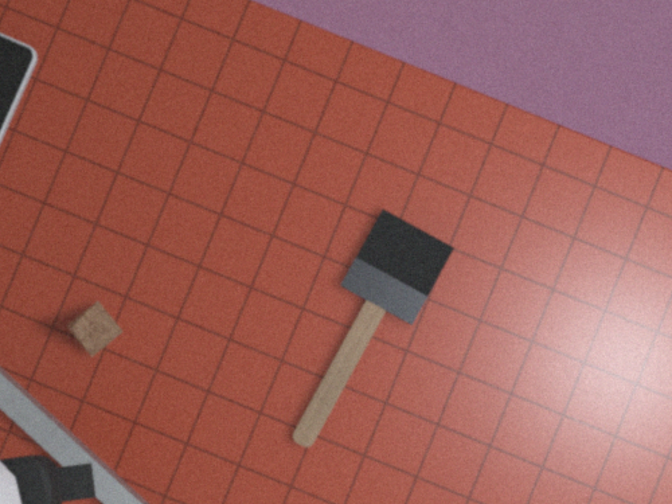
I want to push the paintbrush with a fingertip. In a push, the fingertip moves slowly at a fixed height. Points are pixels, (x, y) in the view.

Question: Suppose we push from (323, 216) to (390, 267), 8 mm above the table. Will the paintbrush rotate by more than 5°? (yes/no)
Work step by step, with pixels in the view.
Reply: In the view, it goes mostly right.
The center of mass is at (376, 305).
The push's line passes above the center of mass.
Pushing right, above the center of mass, turns it clockwise.
Answer: yes
